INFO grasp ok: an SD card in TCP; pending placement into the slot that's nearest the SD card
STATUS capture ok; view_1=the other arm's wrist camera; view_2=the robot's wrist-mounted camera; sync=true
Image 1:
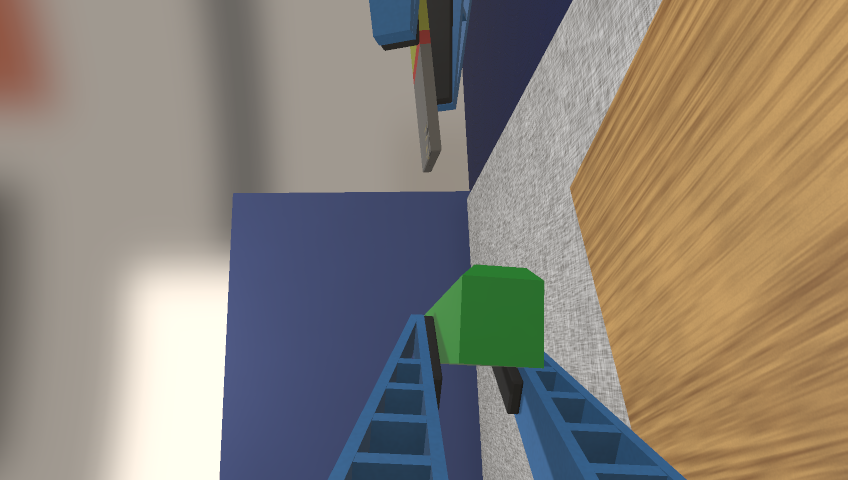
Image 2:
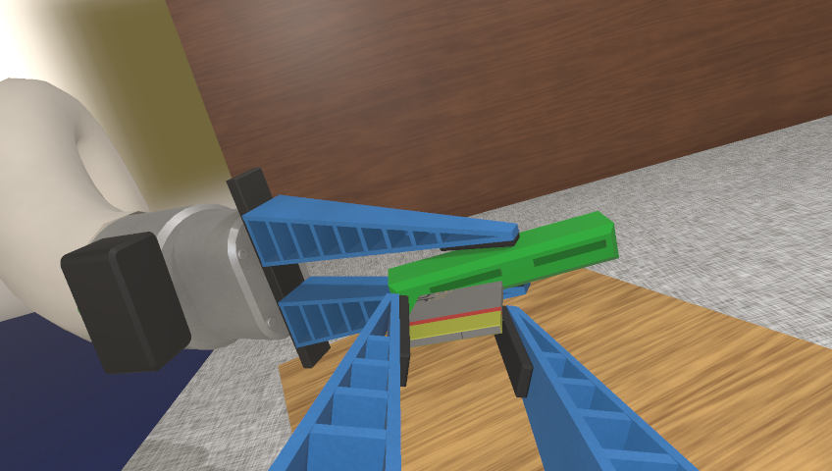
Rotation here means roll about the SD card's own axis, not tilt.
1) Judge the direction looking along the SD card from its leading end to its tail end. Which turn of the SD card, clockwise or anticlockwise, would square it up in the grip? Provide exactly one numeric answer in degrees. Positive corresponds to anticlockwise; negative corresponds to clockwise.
21
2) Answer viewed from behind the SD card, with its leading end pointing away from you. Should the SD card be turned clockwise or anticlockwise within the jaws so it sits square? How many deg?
21° clockwise
